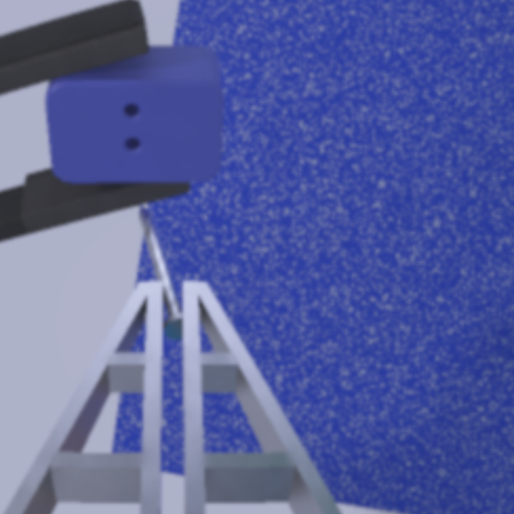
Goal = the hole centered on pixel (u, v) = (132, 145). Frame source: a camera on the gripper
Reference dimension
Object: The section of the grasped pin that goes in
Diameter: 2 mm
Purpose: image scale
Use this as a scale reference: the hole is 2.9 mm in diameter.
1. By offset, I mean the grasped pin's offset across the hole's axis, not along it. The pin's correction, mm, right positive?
-2.2 mm

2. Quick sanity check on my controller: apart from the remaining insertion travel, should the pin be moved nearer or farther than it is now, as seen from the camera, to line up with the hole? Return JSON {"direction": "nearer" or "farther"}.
{"direction": "farther"}

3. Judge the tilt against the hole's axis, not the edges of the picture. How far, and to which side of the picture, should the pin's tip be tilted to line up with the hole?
12° to the right

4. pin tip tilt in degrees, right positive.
-12
